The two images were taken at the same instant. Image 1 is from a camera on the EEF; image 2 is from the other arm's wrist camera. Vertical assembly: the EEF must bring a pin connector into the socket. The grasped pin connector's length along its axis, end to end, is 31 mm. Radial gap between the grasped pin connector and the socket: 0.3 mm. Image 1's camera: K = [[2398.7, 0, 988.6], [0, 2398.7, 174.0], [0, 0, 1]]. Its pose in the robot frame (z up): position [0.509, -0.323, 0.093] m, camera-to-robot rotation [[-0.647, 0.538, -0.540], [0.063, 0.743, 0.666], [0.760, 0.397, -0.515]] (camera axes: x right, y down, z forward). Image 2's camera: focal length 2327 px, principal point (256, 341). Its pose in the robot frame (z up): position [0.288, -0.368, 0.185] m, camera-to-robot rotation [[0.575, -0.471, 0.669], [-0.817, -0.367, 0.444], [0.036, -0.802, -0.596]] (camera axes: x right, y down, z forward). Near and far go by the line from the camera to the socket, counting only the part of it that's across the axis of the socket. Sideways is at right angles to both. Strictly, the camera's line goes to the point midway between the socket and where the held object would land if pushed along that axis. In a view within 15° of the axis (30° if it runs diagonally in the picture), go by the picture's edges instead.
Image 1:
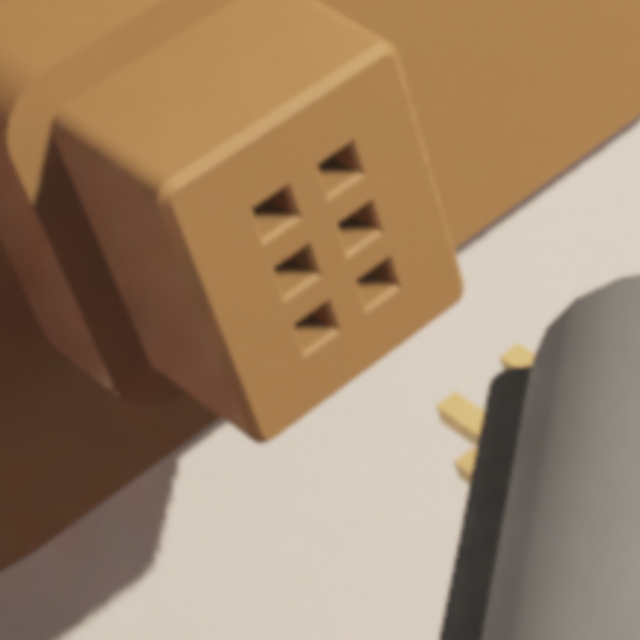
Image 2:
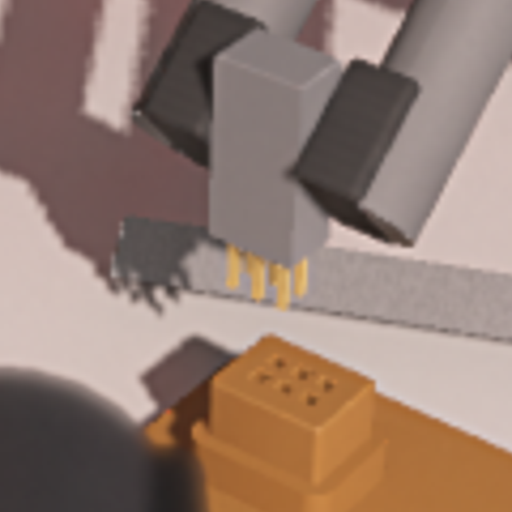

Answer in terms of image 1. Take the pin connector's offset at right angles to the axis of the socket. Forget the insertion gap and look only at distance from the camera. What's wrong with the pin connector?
Too far from the camera.
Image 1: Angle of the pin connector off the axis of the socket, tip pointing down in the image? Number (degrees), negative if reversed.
0
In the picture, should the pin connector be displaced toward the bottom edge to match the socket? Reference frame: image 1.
No
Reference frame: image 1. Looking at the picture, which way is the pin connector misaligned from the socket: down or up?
Down
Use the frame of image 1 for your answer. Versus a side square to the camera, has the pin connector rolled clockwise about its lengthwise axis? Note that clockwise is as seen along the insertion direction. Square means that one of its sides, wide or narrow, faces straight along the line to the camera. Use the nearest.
yes
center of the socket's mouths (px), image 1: (328, 250)
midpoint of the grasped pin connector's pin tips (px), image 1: (496, 437)
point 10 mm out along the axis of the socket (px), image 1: (474, 348)
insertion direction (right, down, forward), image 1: [-0.76, -0.40, 0.51]
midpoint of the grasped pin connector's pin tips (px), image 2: (266, 289)
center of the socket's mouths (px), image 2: (293, 379)
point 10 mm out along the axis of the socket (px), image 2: (297, 310)
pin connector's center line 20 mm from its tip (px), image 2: (274, 144)
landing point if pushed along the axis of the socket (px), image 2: (262, 362)
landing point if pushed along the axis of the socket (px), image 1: (344, 332)
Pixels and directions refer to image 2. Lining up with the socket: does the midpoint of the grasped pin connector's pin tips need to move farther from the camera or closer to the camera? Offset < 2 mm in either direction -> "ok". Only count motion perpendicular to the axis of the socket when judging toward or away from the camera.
closer
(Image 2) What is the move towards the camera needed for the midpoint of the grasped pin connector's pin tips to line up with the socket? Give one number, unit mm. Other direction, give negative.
3
